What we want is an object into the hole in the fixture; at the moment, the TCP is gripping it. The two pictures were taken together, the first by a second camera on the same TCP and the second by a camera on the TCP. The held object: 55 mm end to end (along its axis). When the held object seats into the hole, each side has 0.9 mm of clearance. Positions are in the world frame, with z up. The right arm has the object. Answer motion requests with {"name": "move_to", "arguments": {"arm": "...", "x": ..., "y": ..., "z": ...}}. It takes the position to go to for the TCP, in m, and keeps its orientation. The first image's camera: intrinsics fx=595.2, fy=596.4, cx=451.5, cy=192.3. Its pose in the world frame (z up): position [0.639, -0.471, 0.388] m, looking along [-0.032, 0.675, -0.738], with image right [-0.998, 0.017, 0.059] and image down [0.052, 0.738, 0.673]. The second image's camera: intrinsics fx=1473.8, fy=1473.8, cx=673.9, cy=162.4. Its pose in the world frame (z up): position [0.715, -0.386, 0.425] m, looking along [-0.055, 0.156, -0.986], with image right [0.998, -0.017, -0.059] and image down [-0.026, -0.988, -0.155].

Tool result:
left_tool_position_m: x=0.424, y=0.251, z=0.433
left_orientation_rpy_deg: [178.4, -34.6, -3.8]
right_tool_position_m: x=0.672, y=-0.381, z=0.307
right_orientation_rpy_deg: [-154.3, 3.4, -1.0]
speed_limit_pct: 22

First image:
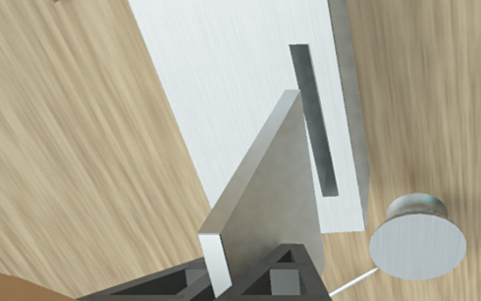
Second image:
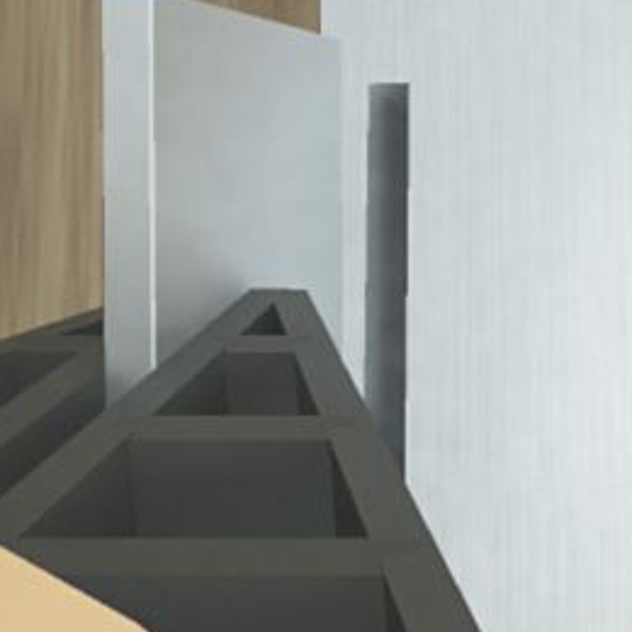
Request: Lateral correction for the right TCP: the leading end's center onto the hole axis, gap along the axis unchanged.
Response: {"name": "move_to", "arguments": {"arm": "right", "x": 0.672, "y": -0.381, "z": 0.307}}
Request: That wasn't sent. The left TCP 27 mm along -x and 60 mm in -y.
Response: {"name": "move_to", "arguments": {"arm": "left", "x": 0.397, "y": 0.191, "z": 0.433}}
